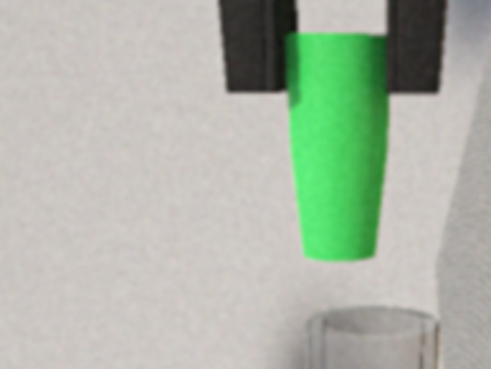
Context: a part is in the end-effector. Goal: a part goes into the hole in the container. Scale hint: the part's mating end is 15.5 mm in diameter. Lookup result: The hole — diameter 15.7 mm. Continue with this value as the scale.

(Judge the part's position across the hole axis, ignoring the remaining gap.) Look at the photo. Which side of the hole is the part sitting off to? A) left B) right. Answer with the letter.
A

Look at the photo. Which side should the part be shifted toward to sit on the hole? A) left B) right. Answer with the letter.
B

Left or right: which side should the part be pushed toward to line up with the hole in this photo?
right

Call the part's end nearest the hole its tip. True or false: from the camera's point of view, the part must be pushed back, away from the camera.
False
